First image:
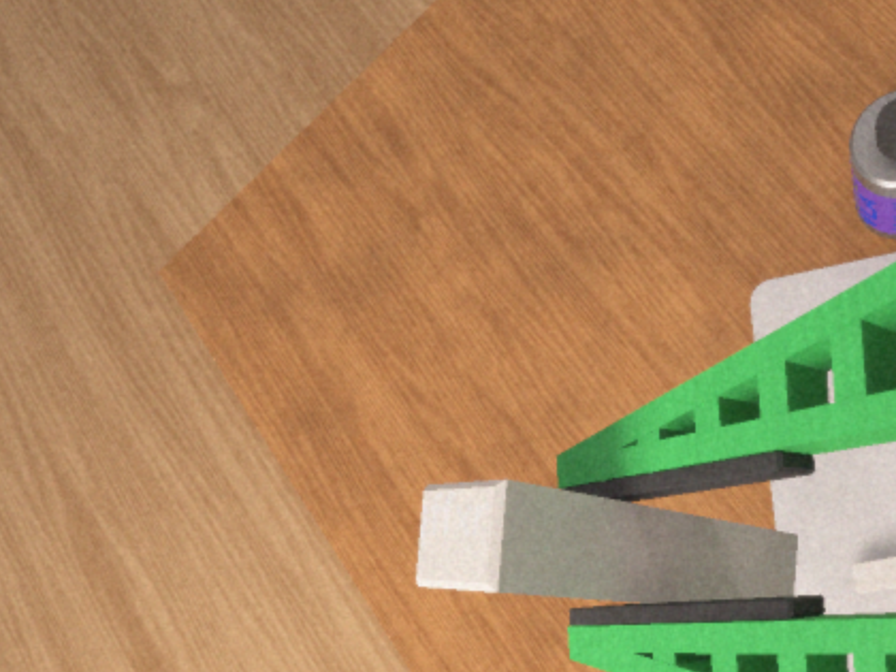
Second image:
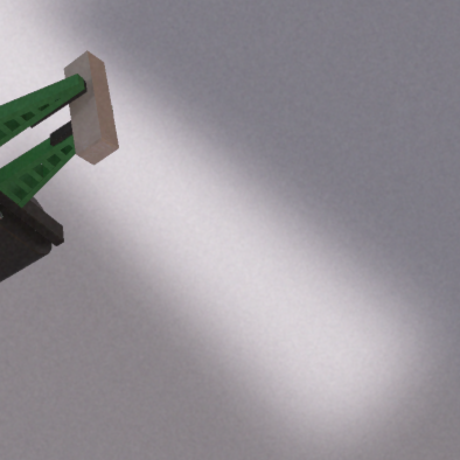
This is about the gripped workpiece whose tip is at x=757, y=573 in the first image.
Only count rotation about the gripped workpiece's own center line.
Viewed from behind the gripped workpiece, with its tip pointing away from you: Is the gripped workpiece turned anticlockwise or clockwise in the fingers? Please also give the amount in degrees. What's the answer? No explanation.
5° clockwise
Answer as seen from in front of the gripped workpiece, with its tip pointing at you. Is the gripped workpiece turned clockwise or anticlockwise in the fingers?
anticlockwise
